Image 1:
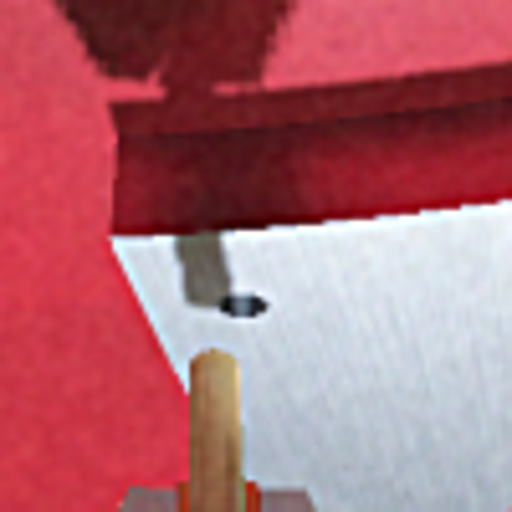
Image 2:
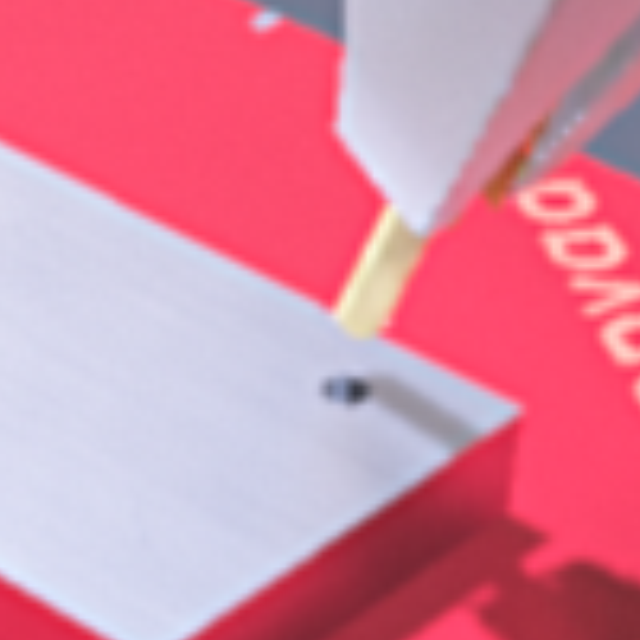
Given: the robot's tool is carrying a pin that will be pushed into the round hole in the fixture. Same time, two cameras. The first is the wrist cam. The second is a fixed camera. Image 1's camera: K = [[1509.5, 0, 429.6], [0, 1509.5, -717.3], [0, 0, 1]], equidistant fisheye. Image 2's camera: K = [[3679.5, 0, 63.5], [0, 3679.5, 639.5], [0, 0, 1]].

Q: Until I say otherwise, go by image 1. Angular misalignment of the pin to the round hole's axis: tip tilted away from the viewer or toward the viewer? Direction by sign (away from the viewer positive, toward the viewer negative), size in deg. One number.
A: 23
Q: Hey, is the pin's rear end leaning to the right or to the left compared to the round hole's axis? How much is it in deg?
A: 1° right
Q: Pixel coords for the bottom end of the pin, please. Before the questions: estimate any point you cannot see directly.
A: (214, 366)
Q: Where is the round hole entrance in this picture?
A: (242, 305)
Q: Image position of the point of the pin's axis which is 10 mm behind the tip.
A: (216, 444)
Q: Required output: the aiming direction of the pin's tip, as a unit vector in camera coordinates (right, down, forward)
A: [-0.13, 0.02, 0.99]
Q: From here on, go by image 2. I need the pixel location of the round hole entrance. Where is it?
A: (346, 390)
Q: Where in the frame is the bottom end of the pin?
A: (359, 319)
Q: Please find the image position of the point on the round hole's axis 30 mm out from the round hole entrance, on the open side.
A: (376, 73)
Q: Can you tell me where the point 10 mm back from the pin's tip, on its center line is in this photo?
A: (398, 245)
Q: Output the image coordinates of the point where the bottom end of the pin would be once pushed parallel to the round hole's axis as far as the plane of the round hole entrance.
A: (354, 371)
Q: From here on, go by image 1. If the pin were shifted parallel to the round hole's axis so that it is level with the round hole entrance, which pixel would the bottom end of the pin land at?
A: (214, 314)
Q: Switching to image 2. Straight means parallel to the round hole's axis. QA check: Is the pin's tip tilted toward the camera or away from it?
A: The tip is tilted 17° away from the camera.
